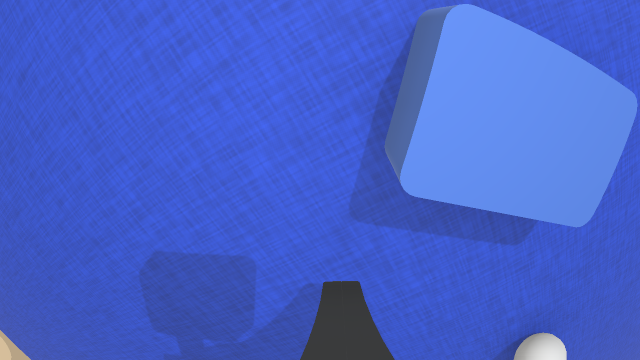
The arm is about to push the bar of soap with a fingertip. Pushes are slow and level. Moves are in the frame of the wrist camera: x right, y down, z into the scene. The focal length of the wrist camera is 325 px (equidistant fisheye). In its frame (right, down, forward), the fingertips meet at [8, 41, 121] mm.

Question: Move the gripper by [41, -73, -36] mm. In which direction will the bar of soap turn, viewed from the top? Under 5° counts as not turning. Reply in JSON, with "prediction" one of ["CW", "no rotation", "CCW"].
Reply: {"prediction": "CW"}
